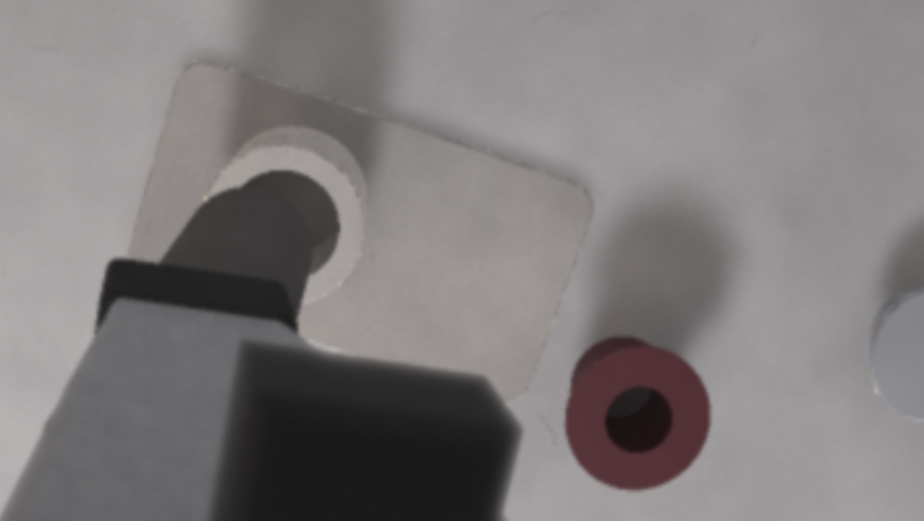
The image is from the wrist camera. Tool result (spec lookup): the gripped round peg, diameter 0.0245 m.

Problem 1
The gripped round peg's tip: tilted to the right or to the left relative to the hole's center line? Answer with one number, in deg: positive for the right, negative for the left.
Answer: 1
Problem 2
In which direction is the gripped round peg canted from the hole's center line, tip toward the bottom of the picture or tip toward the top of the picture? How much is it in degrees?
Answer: 2° up
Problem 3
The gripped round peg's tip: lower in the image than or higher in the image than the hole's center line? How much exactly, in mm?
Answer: 3.0 mm higher
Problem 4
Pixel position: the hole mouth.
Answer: [282, 226]
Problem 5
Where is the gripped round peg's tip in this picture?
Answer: [249, 247]
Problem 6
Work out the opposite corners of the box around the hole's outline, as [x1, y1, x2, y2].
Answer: [225, 169, 339, 282]
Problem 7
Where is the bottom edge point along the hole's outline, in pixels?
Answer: [281, 282]
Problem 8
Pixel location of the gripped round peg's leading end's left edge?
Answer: [195, 245]
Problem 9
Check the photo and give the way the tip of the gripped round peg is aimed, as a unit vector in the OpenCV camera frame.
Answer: [0.18, -0.34, 0.92]
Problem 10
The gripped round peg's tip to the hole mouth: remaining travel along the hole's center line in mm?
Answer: Unclear when looking along the axis: probably 36 to 66 mm. A look from the side would settle it.
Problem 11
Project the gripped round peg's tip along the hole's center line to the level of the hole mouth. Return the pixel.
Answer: [267, 212]
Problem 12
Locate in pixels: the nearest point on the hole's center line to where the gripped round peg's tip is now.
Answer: [266, 264]
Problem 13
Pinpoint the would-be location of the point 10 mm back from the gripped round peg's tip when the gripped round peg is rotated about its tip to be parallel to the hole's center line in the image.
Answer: [243, 258]
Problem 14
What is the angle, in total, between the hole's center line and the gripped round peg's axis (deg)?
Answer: 2
